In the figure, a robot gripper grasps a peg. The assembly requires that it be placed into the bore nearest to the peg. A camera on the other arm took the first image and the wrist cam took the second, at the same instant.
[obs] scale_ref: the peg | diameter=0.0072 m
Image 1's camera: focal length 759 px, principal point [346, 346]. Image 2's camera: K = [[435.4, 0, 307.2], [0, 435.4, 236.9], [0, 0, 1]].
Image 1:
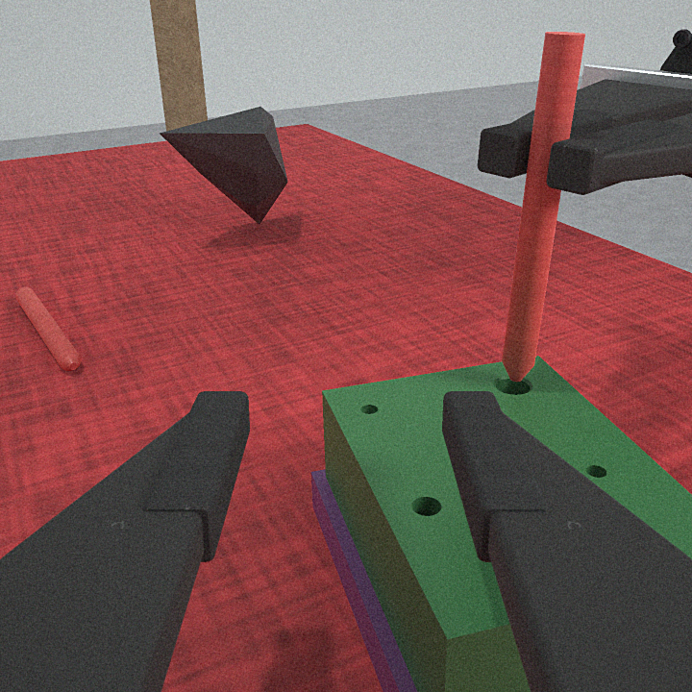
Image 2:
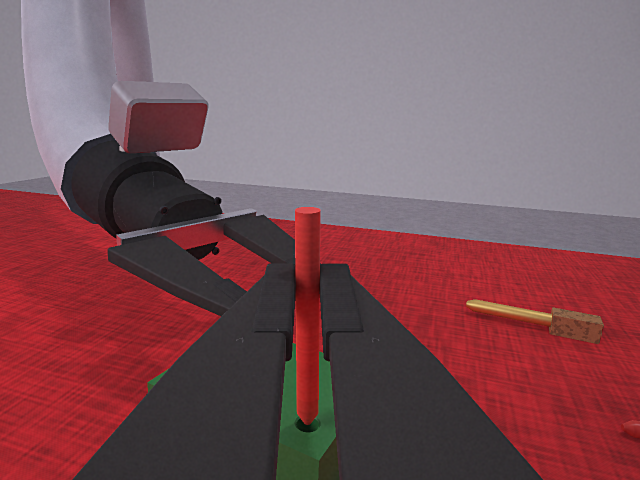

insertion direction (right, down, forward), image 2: [-0.03, 0.96, 0.28]
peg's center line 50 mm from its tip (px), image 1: [547, 157]
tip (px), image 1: [515, 379]
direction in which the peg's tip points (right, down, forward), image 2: [0.00, 0.95, 0.32]
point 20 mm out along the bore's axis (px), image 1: [520, 304]
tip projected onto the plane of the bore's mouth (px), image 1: [515, 383]
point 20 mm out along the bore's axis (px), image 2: [309, 370]
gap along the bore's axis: 1.2 mm
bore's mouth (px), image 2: [307, 423]

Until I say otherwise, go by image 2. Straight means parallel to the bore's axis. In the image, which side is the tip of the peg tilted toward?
Right

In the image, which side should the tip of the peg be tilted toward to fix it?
Left

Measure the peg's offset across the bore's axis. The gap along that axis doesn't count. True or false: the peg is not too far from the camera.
True

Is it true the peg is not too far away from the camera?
Yes
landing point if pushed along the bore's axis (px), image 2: [307, 424]
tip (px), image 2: [307, 422]

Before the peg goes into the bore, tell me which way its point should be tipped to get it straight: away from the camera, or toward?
Toward

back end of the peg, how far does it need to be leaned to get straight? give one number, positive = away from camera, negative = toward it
+2°
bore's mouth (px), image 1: [513, 384]
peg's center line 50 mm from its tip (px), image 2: [307, 284]
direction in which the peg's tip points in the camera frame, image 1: [-0.02, 0.89, 0.45]

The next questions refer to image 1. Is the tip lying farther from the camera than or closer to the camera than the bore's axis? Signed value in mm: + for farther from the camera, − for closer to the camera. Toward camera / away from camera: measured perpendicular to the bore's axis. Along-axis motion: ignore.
0.8
